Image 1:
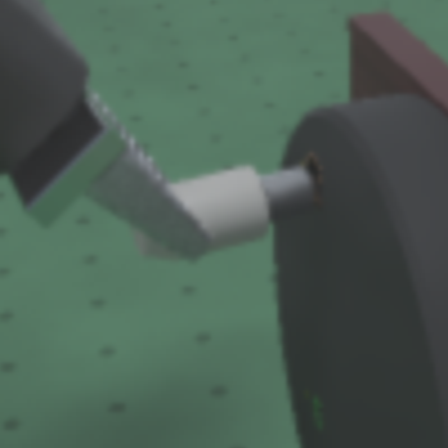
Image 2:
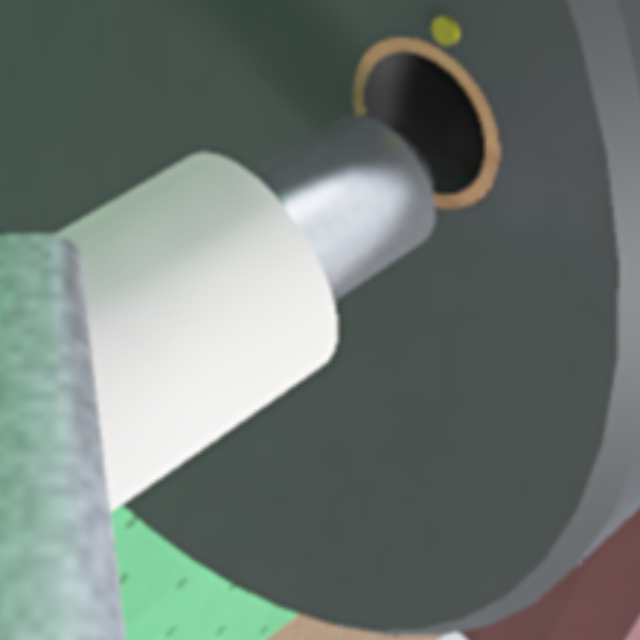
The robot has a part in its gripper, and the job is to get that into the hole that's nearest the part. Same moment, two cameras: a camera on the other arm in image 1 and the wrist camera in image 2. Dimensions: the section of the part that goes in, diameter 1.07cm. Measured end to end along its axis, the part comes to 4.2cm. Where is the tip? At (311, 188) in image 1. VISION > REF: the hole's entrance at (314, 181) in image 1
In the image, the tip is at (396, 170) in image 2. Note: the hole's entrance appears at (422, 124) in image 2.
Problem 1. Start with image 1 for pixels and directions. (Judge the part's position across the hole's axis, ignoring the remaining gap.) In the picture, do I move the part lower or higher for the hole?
Move it higher in the picture.

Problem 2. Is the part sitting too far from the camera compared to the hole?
No

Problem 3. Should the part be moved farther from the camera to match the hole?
Yes

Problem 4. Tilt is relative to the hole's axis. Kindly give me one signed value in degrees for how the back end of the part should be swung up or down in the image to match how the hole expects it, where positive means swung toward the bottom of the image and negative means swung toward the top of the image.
-5°

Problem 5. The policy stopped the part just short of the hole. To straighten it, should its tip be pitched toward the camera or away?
Its tip should be pitched toward the camera.

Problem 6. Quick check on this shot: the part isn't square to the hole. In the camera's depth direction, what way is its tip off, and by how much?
Away from the camera, 4°

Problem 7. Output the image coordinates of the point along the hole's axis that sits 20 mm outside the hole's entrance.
(232, 194)

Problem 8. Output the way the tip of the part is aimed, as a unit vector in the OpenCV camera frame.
[0.91, -0.17, 0.39]

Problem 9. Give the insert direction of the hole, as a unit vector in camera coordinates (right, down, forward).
[0.94, -0.10, 0.32]

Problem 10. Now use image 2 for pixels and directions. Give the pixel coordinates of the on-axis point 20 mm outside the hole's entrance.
(219, 245)

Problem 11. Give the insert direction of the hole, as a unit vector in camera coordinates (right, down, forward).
[0.76, -0.42, 0.49]

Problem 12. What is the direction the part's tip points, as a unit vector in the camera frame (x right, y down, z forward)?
[0.79, -0.46, 0.40]

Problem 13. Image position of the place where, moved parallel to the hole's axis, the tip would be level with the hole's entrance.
(413, 159)

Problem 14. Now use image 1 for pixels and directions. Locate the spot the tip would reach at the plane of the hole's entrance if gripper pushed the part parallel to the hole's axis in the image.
(319, 187)
